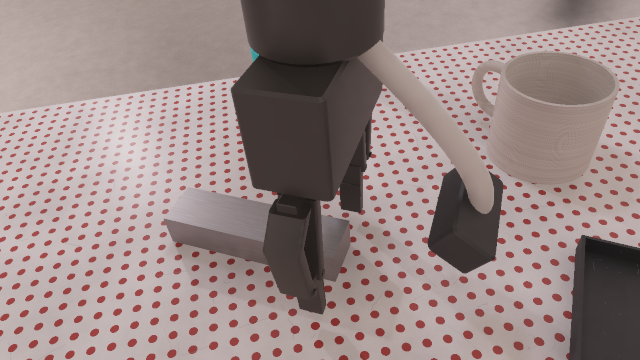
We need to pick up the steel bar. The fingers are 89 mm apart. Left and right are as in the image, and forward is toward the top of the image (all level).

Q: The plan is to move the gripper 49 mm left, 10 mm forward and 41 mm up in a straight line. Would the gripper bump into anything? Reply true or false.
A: false
